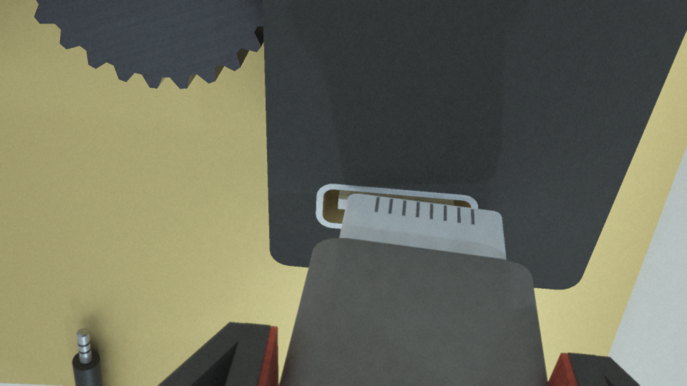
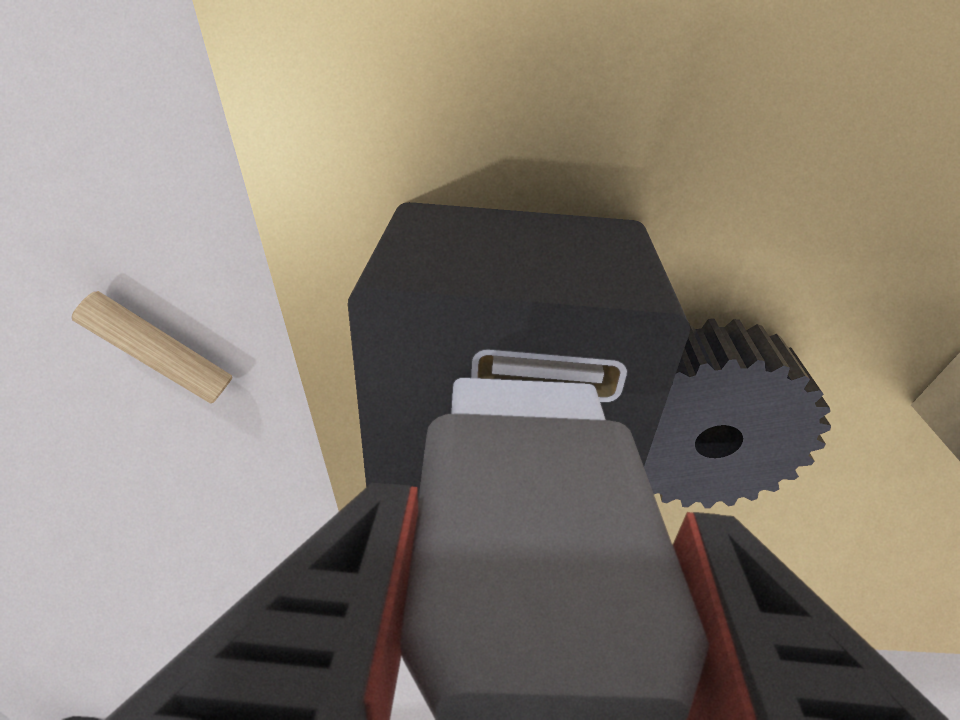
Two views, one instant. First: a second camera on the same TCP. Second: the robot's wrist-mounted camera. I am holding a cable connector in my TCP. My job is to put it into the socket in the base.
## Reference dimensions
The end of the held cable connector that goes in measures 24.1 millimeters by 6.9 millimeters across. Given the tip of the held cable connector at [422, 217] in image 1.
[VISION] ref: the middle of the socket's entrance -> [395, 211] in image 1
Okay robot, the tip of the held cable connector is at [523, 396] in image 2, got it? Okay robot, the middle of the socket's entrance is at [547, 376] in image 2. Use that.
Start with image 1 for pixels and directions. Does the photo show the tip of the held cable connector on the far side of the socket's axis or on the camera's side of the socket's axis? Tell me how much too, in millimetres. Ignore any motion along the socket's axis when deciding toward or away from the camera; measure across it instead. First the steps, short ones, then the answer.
Image 1: leading end at [422, 217], socket at [395, 211]
Image 2: leading end at [523, 396], socket at [547, 376]
Let g be the gap along the axis, d the offset away from image 1's camera, and s the offset to the right in image 1
s ≈ 4.2 mm
In image 1 it looks 0.9 mm out along the axis: 0.61 g + 0.79 d - 0.03 s = 0.9
In image 2 it looks 3.2 mm out along the axis: 0.61 g - 0.79 d - 0.01 s = 3.2
Solving: g = 3.5 mm, d = -1.4 mm
Answer: camera's side, 1.4 mm
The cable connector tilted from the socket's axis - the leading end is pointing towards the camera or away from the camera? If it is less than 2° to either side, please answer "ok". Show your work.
If it were straight, the cable connector would be seen about 38° from end-on
It's seen about 42° from end-on
Its back end leans 42 - 38 = 4° away from the camera, so its leading end points towards the camera
Answer: towards
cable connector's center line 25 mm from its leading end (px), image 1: [415, 351]
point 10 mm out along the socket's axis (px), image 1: [396, 252]
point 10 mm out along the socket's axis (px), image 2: [549, 415]
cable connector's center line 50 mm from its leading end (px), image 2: [561, 715]
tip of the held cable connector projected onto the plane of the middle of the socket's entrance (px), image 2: [523, 383]
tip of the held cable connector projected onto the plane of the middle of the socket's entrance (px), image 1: [421, 203]
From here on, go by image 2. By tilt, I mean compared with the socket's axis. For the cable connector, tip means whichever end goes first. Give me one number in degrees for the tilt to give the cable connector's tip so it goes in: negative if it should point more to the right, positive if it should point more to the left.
-4°
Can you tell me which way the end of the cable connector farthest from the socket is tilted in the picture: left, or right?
Right
